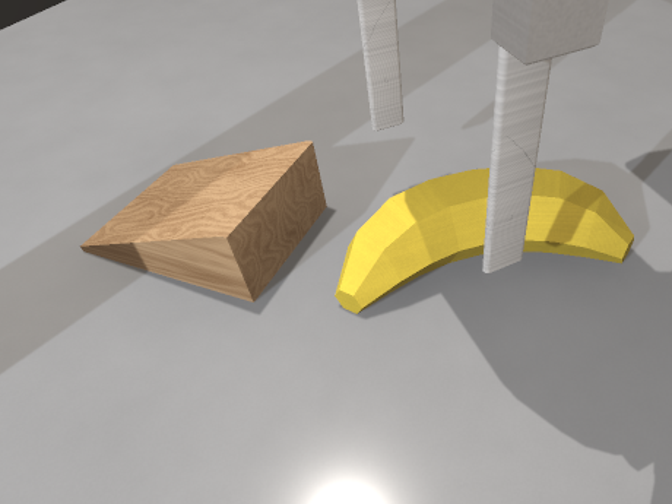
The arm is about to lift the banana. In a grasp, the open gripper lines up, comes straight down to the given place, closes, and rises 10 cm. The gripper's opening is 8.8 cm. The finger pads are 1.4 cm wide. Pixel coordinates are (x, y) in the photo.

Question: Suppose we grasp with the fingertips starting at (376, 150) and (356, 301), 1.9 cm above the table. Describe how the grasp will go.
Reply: It slips out of the fingers as they lift.
